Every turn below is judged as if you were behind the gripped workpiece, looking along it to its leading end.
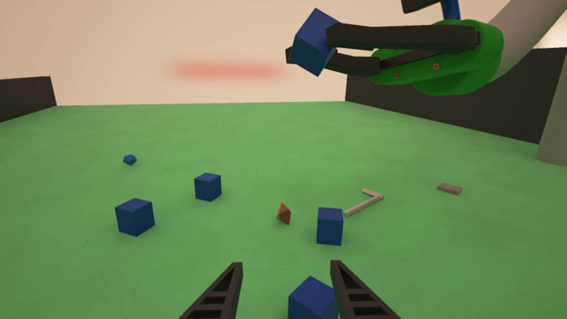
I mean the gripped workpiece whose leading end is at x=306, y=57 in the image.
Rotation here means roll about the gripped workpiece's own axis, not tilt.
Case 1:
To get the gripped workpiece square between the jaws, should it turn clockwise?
No
